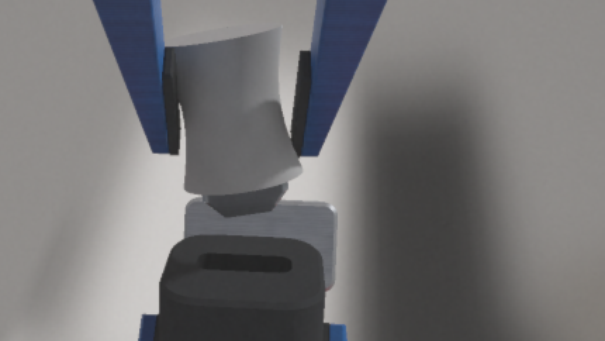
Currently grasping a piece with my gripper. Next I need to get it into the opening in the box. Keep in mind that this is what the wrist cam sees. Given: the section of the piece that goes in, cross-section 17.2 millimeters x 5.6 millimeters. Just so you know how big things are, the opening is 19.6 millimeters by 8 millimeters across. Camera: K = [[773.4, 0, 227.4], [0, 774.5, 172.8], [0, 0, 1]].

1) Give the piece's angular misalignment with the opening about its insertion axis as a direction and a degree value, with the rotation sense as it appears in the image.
anticlockwise 3 deg

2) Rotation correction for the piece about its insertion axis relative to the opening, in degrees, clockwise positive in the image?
+3

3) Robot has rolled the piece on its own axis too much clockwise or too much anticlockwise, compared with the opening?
anticlockwise

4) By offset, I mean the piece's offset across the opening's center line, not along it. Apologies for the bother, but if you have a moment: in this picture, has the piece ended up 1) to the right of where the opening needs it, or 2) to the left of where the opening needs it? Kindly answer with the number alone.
1

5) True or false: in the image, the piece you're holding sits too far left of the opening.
False

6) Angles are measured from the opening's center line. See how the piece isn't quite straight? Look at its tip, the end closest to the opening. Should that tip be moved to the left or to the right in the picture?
Left
